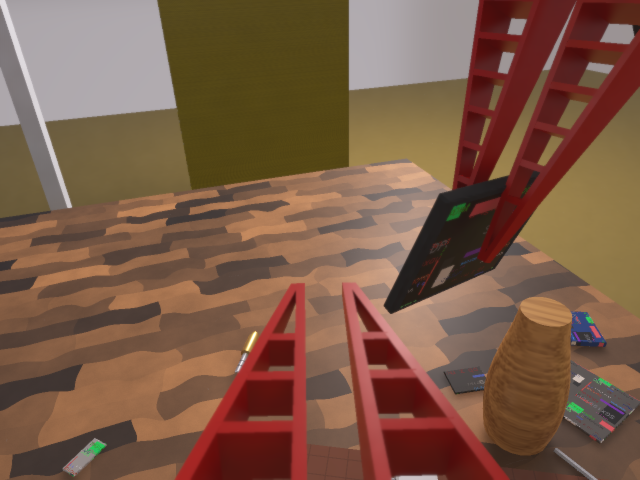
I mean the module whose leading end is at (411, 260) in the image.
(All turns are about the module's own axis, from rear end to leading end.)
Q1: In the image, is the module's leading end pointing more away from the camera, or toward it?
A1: Toward

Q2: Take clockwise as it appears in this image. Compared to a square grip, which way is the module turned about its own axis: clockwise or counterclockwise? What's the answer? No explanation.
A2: Clockwise
